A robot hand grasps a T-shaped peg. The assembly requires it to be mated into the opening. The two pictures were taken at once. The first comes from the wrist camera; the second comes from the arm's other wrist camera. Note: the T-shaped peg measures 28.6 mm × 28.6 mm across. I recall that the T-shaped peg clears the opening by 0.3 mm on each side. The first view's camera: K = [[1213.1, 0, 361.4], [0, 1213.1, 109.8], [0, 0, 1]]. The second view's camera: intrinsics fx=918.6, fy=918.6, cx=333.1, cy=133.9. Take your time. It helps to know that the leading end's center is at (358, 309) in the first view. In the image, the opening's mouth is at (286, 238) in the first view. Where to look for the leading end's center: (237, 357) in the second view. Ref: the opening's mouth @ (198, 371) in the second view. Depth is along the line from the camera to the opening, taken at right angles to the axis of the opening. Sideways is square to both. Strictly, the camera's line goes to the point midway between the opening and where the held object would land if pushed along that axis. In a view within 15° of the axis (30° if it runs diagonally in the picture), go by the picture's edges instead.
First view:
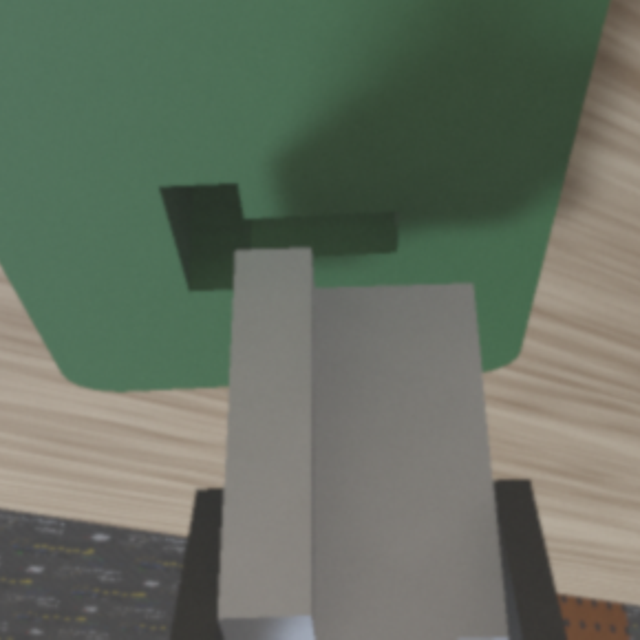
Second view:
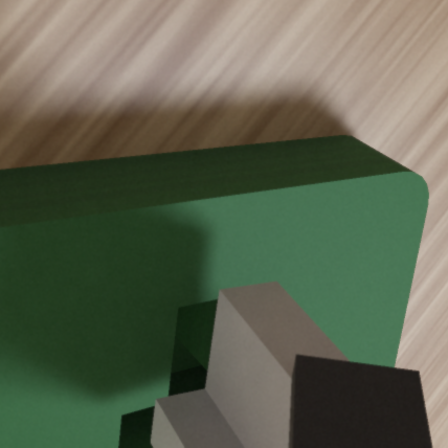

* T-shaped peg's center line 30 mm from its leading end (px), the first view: (365, 543)
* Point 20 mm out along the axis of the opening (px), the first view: (288, 383)
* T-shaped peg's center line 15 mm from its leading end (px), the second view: (277, 409)
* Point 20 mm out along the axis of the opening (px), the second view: (255, 435)
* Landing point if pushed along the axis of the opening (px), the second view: (208, 327)
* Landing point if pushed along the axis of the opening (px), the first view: (354, 238)
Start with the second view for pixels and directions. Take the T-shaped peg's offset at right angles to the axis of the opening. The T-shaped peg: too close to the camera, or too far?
Too close
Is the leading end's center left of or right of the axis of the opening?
Right
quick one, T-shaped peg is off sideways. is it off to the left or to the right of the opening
to the right
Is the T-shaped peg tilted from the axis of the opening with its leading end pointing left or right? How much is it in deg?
Right, 5°
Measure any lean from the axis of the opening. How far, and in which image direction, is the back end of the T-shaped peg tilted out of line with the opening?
5° to the left
